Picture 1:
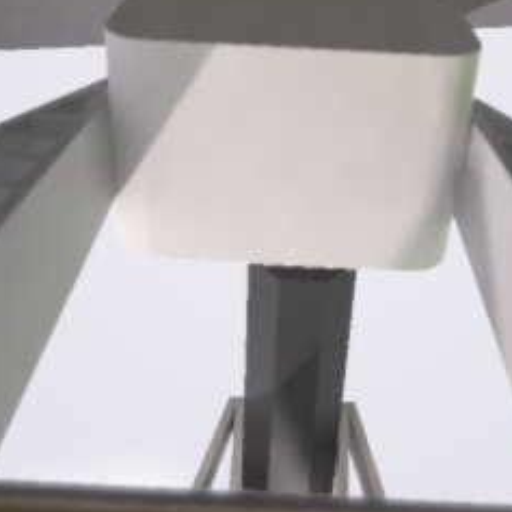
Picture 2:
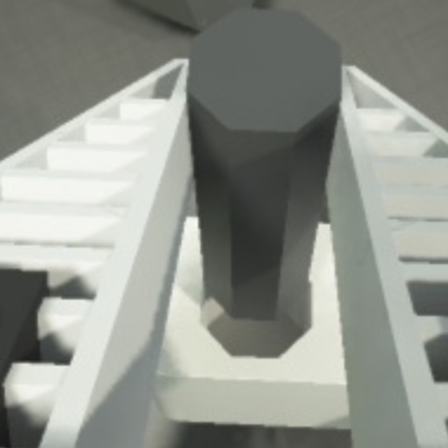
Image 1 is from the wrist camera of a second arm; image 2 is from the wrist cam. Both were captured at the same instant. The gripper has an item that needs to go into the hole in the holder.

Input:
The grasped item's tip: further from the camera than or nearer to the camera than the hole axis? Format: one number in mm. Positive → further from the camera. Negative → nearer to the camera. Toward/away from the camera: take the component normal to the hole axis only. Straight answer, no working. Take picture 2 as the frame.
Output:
3
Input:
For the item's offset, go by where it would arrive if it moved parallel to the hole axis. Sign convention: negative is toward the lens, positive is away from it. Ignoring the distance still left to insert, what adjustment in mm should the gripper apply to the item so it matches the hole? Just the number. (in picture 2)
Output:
-3
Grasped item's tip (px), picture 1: [303, 247]
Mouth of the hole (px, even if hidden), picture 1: [303, 213]
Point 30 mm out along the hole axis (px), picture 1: [293, 358]
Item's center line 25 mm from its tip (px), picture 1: [295, 361]
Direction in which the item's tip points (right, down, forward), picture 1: [0.05, -0.90, -0.44]
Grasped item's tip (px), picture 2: [255, 271]
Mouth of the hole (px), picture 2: [256, 302]
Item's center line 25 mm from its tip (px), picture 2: [258, 205]
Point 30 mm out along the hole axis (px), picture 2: [260, 229]
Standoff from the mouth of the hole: 8 mm
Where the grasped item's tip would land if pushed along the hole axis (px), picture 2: [255, 289]
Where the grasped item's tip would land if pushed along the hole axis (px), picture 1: [305, 205]
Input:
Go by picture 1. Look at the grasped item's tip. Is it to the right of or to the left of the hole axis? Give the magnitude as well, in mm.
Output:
0 mm
